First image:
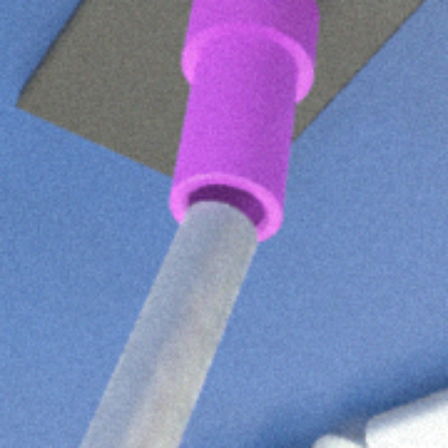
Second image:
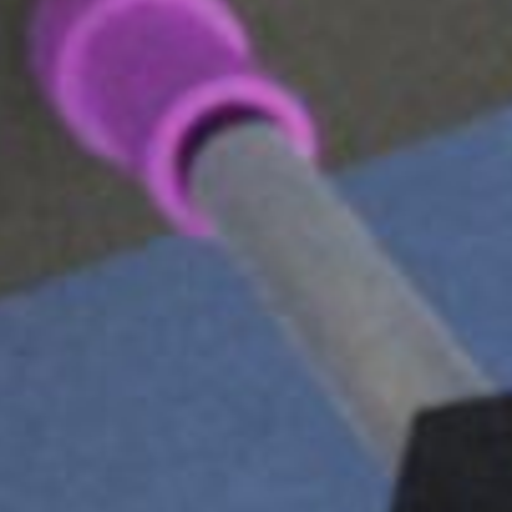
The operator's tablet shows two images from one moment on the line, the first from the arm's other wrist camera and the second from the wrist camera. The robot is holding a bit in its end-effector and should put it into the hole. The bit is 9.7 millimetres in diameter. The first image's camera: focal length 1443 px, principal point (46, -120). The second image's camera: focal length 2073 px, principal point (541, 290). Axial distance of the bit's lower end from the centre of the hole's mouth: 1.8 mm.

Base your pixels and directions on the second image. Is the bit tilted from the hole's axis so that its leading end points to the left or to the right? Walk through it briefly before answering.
Leading end at (240, 167)
30 mm back along its center line: (391, 366)
If it were straight, that would be at (368, 305)
The difference has a component of 23.8 px to the right
At about 13.1 px/mm, that's 23.8 / 13.1 = 1.8 mm
Its tail end leans asin(1.8 / 30) = 3° that way, so its leading end points to the left
Answer: left
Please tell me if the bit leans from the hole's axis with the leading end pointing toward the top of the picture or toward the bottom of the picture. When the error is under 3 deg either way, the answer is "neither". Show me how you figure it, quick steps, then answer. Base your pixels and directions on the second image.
Leading end at (240, 167)
30 mm back along its center line: (391, 366)
If it were straight, that would be at (368, 305)
The difference has a component of 68.8 px toward the bottom of the picture
At about 12.2 px/mm, that's 68.8 / 12.2 = 5.6 mm
Its tail end leans asin(5.6 / 30) = 11° that way, so its leading end points toward the top of the picture
Answer: up
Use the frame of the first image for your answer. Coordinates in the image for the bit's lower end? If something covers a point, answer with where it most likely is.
(223, 223)
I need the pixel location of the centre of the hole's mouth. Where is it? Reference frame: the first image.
(225, 212)
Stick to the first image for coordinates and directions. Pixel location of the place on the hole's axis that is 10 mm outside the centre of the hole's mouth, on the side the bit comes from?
(215, 277)
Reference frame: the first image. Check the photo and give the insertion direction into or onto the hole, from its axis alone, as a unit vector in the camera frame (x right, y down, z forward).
[0.21, -0.63, 0.74]
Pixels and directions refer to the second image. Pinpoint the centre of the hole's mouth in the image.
(234, 160)
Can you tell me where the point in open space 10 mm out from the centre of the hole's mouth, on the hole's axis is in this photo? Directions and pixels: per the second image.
(272, 201)
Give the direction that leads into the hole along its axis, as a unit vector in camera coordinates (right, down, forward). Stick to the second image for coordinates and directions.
[-0.42, -0.38, 0.82]
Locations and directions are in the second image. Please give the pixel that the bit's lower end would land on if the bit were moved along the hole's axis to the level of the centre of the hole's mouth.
(234, 160)
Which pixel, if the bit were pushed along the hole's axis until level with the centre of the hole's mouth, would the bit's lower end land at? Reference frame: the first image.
(225, 212)
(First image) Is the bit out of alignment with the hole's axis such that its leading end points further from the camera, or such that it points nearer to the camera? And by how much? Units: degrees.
3 deg further
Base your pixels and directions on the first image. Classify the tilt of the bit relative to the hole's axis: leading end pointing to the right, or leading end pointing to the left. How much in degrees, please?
11 deg right
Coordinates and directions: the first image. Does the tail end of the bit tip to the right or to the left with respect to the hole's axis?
left
